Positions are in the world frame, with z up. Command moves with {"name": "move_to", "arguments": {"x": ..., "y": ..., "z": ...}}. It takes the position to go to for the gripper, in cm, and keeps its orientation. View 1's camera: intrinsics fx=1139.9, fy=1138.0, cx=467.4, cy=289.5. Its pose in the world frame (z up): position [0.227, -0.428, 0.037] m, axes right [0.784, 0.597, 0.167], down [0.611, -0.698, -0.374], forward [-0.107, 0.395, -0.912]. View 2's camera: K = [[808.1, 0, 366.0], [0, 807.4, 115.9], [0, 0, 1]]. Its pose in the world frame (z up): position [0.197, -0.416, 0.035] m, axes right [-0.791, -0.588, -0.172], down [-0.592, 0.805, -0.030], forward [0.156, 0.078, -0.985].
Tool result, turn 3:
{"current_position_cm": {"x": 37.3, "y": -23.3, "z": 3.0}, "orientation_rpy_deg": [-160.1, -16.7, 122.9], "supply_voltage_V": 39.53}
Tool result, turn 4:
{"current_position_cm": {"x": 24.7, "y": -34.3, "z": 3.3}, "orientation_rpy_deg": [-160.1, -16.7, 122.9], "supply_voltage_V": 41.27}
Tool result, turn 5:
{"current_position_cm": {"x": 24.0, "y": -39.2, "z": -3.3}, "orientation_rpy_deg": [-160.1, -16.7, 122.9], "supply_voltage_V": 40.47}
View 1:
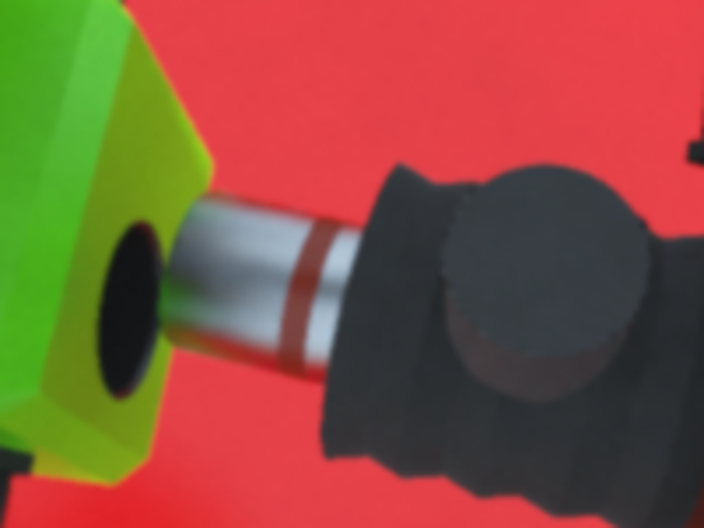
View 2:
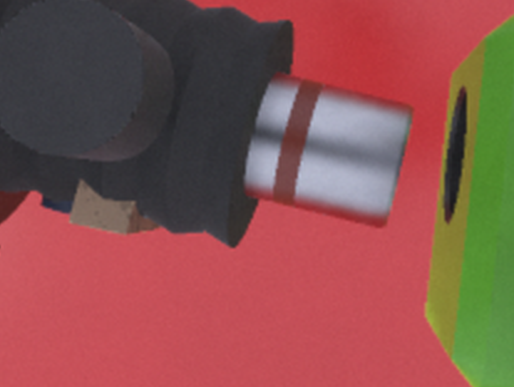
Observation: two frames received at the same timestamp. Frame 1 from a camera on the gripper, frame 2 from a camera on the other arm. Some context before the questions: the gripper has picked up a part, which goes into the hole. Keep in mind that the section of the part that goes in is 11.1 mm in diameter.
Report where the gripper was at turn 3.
{"x": 37.3, "y": -23.3, "z": 3.0}
